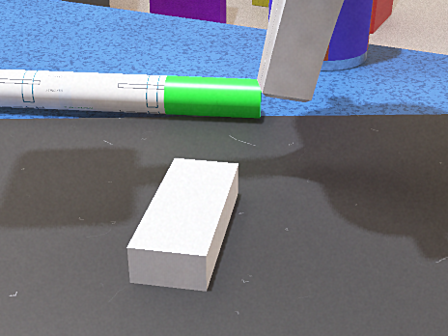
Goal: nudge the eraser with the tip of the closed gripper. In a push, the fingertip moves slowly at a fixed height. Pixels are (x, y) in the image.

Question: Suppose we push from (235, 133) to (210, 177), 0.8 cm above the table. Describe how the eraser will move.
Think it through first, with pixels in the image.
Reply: In the image, it goes mostly down.
The center of mass is at (189, 217). Projected to the push's height, it's at (188, 212).
The push's line passes through the center of mass.
Pushing down, through the center of mass, slides it with almost no turn.
Answer: It slides along with almost no turn.
